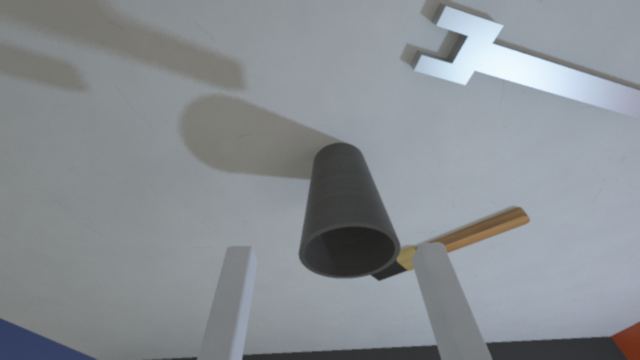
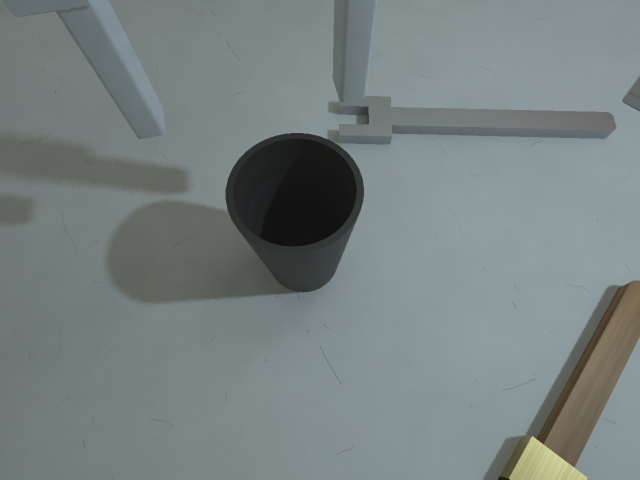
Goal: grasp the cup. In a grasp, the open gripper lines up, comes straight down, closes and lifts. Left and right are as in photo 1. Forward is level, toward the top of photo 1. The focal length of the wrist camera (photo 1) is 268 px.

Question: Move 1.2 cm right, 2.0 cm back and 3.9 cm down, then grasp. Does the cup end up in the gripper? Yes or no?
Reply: Yes

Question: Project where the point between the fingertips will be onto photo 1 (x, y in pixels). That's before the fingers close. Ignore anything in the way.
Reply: (347, 216)

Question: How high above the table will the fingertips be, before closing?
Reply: 7.5 cm
